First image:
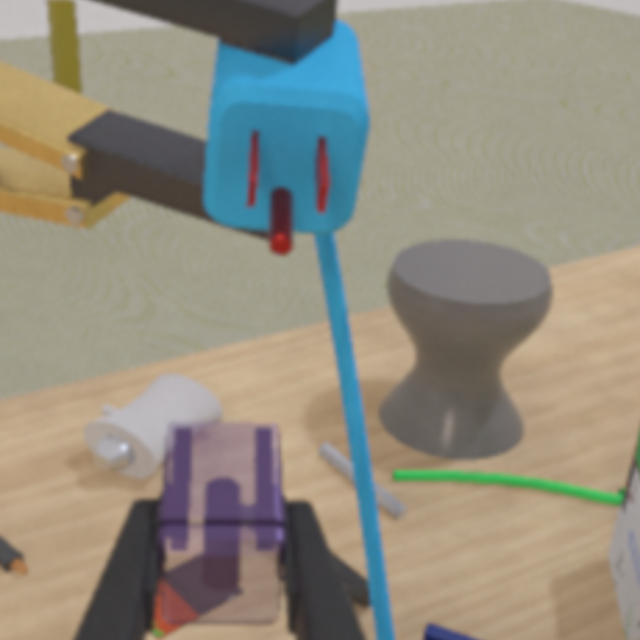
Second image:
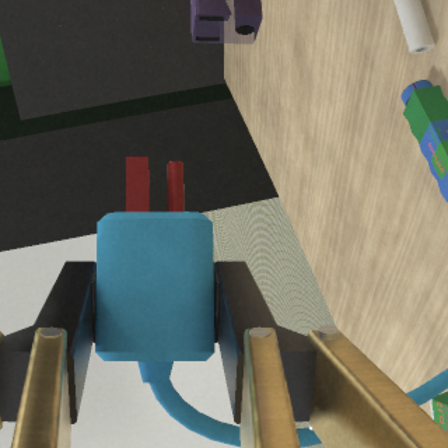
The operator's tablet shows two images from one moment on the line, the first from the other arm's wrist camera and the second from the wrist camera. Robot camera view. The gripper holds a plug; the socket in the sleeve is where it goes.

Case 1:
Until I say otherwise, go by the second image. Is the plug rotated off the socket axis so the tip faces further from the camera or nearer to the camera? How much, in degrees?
nearer, 2°
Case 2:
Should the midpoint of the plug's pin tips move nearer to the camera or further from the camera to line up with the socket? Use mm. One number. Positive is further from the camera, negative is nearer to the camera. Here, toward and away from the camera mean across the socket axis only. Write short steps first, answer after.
The second image: tip at [155, 162], socket at [226, 29]
The first image: tip at [284, 220], socket at [223, 465]
Let g be the gap along the axis, d the offset away from the second image's camera, and s the offset to the right in the second image
s ≈ -22.1 mm
In the second image it looks 38.2 mm out along the axis: 0.87 g + 0.5 d + 0.03 s = 38.2
In the first image it looks 10.6 mm across the axis (right is positive): 1.0 d - 0.09 s = 10.6
Solving: g = 39.7 mm, d = 8.6 mm
Final answer: -8.6
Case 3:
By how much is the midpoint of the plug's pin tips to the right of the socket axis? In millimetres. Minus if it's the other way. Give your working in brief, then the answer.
Tip at [155, 162], socket at [226, 29]
Gap along the axis ≈ 39.9 mm
Pushed straight in, it lands at [156, 44]
Its miss has a component of 70.6 px to the left
Scale that way ≈ 3.19 px/mm
Offset = 70.6 / 3.19 = 22.1 mm
Final answer: -22.1
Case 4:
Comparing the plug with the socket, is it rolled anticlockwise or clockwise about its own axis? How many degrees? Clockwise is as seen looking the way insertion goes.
anticlockwise, 3°
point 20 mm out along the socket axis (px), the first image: [224, 380]
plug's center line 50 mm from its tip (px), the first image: [283, 95]
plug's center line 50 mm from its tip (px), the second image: [155, 332]
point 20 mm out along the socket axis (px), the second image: [228, 88]
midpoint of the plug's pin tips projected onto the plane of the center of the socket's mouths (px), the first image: [295, 370]
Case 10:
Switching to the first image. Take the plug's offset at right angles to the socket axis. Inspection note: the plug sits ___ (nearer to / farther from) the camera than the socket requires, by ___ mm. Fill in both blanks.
Nearer to, 20.7 mm
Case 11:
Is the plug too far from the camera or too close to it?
Too close to the camera, by 20.7 mm.
